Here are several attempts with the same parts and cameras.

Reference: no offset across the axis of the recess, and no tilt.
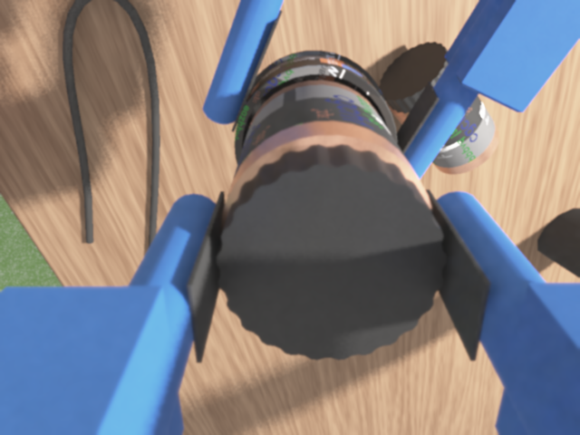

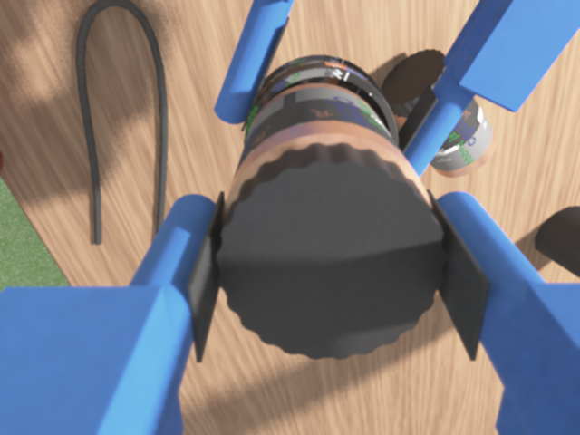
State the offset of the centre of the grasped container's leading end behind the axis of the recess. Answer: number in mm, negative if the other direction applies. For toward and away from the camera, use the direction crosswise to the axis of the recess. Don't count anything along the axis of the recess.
-1.5
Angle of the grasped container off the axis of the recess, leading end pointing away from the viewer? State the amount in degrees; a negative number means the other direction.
0.0
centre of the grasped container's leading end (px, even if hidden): (315, 153)
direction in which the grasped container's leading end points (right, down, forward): [0.00, -0.41, 0.91]

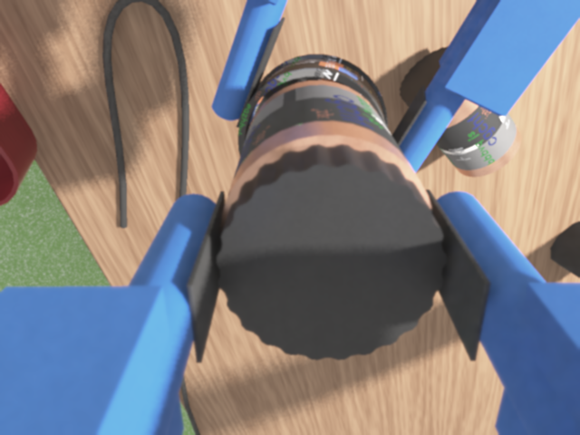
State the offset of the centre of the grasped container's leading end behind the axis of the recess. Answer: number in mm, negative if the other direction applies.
-3.5
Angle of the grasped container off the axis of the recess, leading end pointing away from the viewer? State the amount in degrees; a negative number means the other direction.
1.3
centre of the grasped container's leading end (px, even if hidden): (315, 150)
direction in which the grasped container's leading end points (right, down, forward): [0.00, -0.43, 0.90]

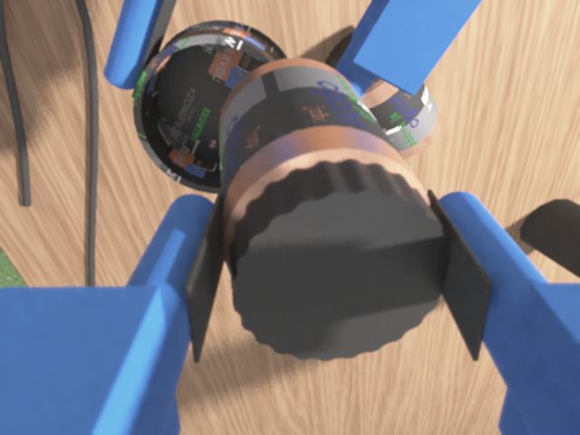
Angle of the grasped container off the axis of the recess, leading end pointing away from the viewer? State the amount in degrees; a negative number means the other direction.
-3.8
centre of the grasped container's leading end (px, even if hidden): (291, 128)
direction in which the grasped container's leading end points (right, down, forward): [-0.14, -0.56, 0.82]

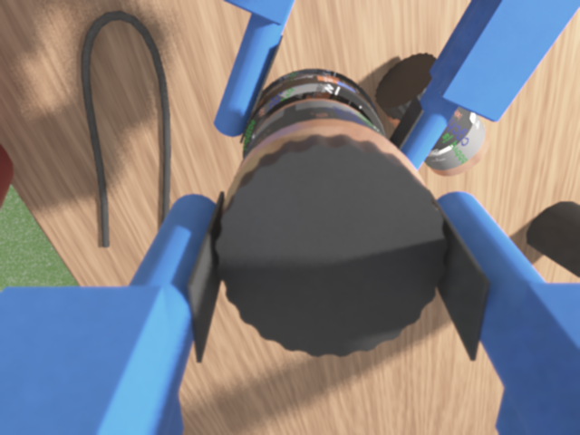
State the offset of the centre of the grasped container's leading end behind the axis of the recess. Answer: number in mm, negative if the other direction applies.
-2.6
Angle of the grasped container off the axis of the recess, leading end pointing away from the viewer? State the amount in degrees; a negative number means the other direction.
6.4
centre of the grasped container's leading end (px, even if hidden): (315, 168)
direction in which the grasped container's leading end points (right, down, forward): [0.01, -0.32, 0.95]

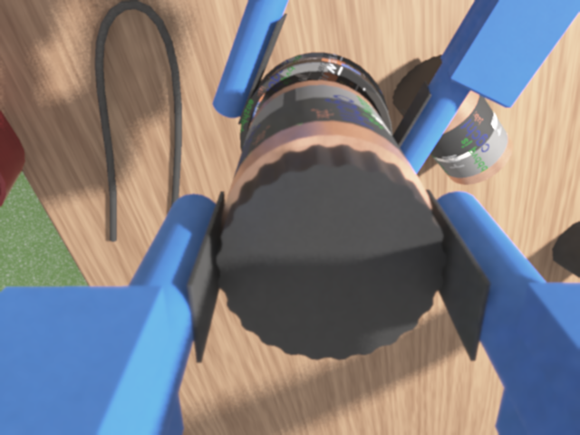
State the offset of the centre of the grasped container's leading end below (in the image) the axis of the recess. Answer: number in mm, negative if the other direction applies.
-0.4
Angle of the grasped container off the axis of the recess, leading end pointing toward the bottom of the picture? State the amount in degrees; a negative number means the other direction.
-2.8
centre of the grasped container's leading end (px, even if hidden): (315, 150)
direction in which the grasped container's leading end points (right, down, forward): [0.00, -0.43, 0.90]

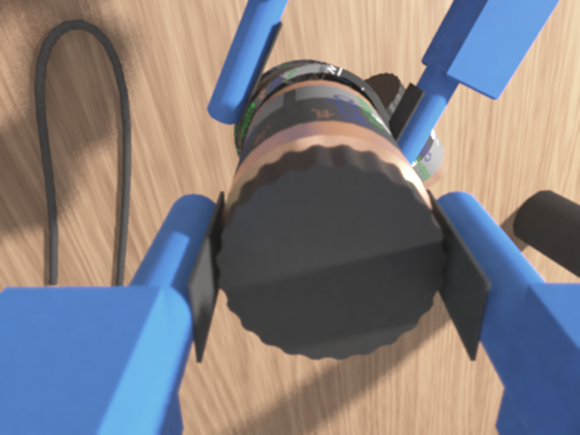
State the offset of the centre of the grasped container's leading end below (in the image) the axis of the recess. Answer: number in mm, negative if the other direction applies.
0.1
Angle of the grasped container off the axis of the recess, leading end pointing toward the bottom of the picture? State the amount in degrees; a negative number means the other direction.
-7.5
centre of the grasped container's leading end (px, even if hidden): (315, 150)
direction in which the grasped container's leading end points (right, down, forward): [0.00, -0.43, 0.90]

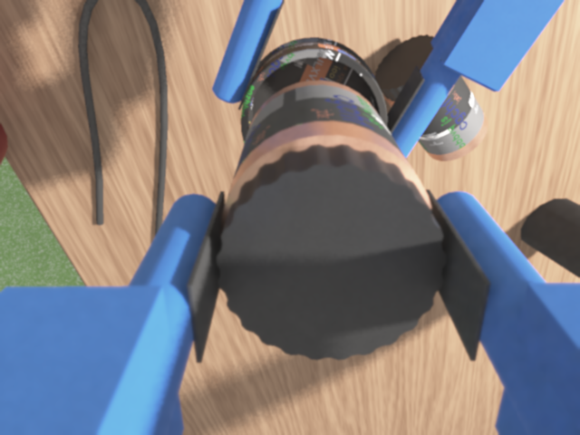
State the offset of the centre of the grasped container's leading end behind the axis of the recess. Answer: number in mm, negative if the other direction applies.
2.4
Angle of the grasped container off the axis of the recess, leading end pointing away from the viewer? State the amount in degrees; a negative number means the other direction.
0.0
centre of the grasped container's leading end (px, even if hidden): (315, 150)
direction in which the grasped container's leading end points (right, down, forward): [0.00, -0.43, 0.90]
